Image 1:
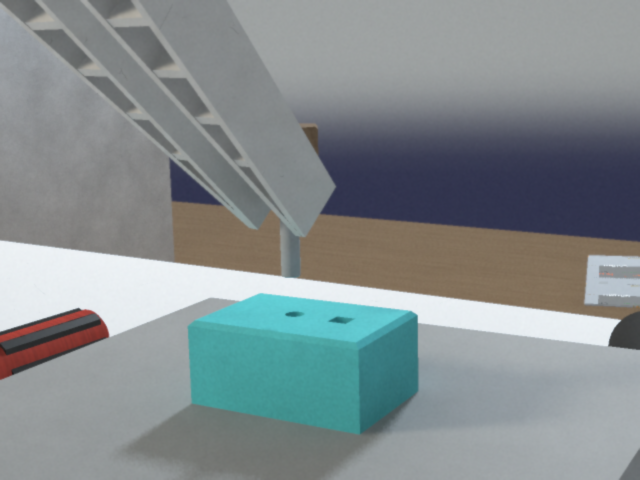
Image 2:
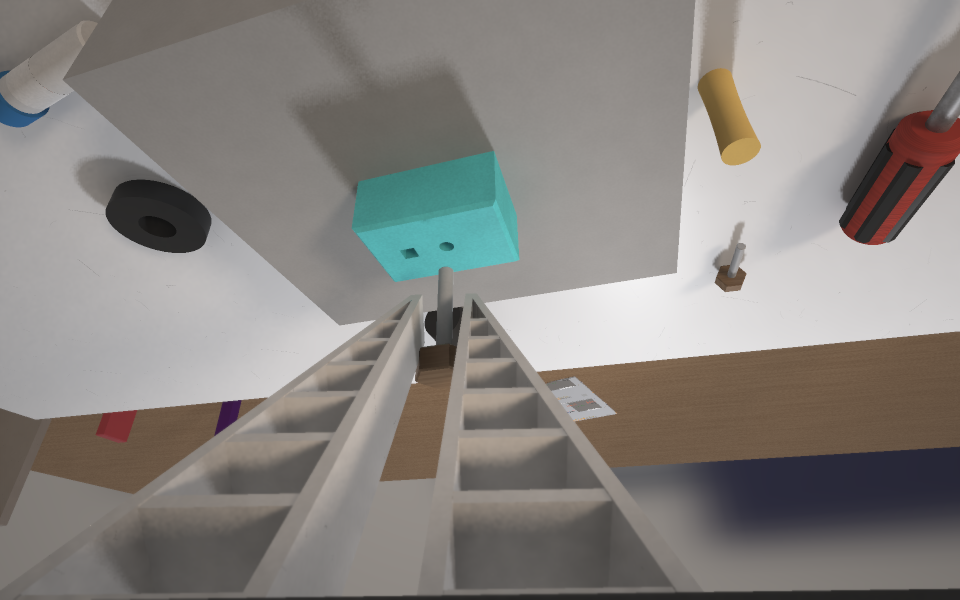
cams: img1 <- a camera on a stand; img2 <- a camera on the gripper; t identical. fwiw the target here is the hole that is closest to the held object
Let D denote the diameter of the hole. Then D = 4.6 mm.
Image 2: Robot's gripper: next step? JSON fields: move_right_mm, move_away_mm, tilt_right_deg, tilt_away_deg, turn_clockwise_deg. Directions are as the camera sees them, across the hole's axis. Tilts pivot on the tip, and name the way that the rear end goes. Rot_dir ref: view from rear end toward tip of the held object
{"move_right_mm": 0.0, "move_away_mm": 0.7, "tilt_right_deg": 0, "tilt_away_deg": 0, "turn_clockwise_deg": 0}
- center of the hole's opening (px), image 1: (294, 314)
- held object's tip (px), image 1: (291, 276)
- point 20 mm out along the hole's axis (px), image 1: (292, 230)
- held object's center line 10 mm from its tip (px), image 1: (289, 233)
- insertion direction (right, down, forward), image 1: [0.02, 0.98, 0.19]
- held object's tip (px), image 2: (446, 270)
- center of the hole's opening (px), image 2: (446, 246)
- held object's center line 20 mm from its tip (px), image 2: (444, 329)
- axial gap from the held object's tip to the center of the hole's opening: 9 mm
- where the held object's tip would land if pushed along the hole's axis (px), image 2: (446, 245)
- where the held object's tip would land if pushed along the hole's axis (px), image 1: (292, 314)
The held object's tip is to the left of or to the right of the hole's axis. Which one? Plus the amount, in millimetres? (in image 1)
1 mm left
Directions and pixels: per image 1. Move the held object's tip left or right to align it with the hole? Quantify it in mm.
1 mm right
